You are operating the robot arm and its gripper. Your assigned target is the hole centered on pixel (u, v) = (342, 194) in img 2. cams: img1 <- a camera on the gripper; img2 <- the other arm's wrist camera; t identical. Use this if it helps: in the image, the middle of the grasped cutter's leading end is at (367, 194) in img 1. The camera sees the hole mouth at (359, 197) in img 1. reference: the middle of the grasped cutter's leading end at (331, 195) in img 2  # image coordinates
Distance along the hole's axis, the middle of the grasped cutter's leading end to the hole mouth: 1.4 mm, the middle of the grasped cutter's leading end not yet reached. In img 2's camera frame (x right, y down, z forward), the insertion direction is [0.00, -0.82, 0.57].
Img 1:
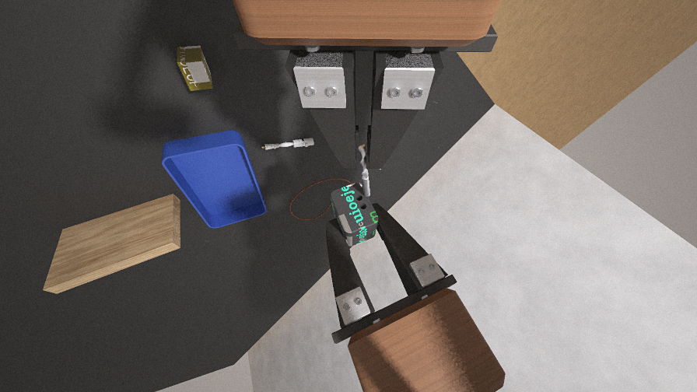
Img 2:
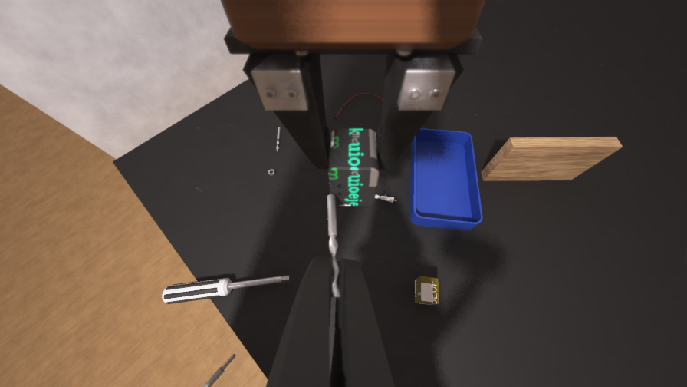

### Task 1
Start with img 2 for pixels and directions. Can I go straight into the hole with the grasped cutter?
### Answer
Not yet. Swing the grasped cutter's rear end 5° left, pivoting on its leading end. Move the grasped cutter 6.5 mm right. Then slide it straight in.
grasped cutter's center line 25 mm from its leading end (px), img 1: (364, 176)
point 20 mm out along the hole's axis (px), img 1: (359, 183)
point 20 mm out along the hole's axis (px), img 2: (341, 224)
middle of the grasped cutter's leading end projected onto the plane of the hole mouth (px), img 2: (331, 193)
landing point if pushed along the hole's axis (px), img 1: (367, 195)
